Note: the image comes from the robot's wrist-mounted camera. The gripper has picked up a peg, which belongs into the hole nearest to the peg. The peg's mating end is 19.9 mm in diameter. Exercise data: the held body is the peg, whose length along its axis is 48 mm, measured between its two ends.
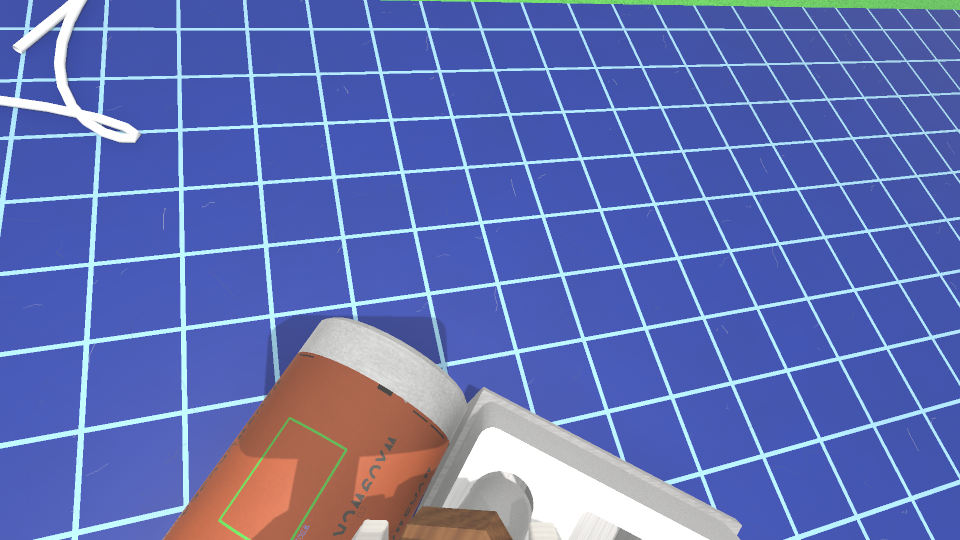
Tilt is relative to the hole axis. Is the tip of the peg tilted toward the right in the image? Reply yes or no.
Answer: yes

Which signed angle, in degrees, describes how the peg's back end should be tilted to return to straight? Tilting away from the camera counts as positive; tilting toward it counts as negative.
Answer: +2°
